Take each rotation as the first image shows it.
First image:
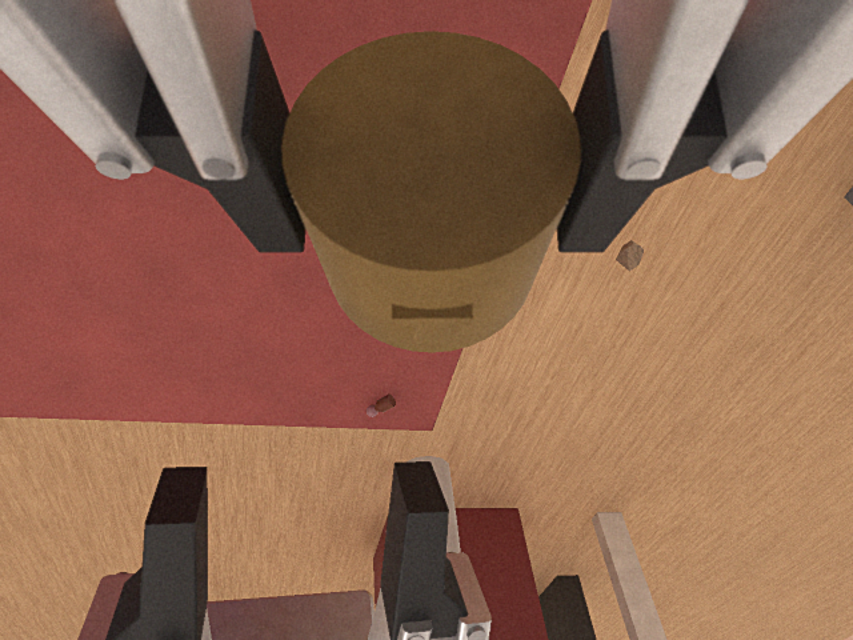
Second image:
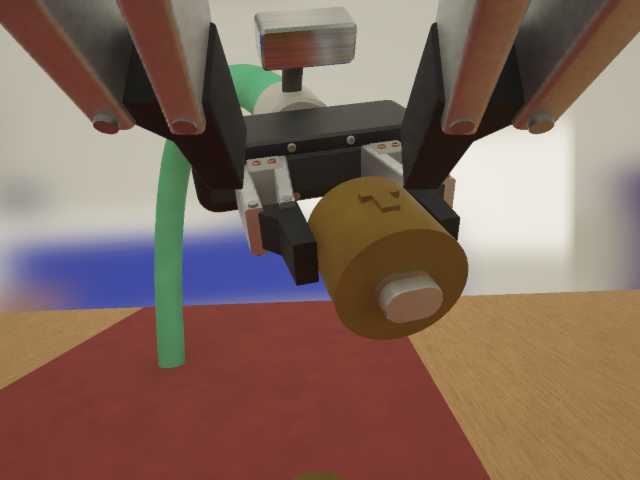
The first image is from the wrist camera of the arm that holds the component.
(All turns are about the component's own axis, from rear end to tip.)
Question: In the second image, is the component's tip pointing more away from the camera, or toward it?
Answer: Toward

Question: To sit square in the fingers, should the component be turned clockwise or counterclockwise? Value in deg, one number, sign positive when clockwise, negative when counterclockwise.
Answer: 0
